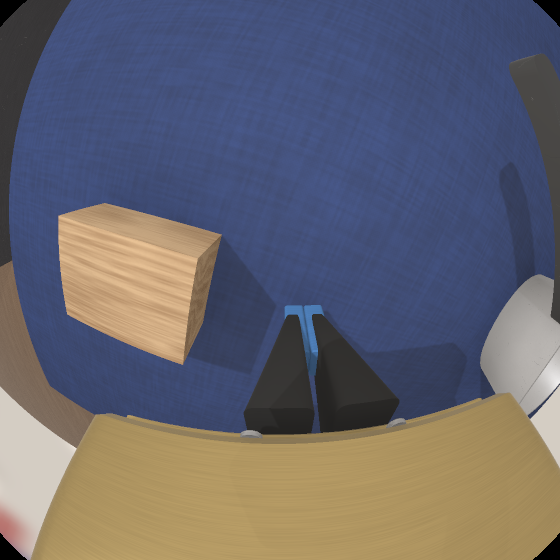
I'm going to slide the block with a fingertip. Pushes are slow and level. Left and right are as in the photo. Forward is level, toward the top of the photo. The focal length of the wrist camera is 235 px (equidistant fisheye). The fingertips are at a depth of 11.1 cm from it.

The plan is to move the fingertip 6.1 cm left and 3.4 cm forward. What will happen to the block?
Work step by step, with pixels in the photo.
The push goes from (302, 316) to (169, 249).
In the photo, it goes mostly left.
The center of mass is at (133, 276). Projected to the push's height, it's at (144, 268).
The push's line passes above the center of mass.
Pushing left, above the center of mass, turns it counterclockwise.
Answer: It slides, and turns counterclockwise by about 25° (seen from above).
